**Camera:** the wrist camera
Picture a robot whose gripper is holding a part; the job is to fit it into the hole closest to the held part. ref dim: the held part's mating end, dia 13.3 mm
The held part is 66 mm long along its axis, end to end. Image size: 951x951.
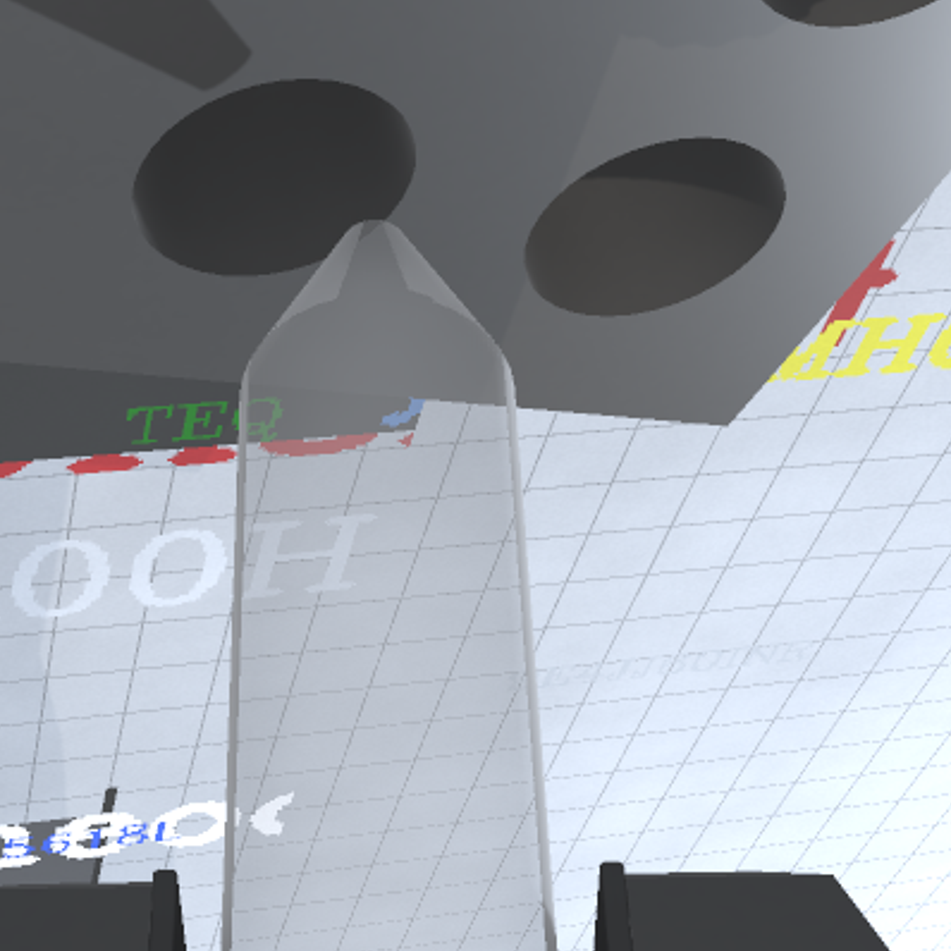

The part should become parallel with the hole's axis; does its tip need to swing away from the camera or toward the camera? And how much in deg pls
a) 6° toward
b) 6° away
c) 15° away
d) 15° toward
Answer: d
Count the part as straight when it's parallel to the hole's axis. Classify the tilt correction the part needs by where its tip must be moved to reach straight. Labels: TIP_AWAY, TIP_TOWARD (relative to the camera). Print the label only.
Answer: TIP_TOWARD
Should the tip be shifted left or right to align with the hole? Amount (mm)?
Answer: Left, 4 mm
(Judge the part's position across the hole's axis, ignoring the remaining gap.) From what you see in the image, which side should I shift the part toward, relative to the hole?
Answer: The left
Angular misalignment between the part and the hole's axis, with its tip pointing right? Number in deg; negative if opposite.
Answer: 10
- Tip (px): [373, 245]
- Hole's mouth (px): [274, 182]
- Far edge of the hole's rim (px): [300, 267]
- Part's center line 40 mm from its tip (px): [386, 861]
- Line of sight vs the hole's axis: 51°
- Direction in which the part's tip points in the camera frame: [0.01, -0.74, 0.68]
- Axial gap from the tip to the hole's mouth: 5 mm
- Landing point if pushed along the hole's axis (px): [351, 169]
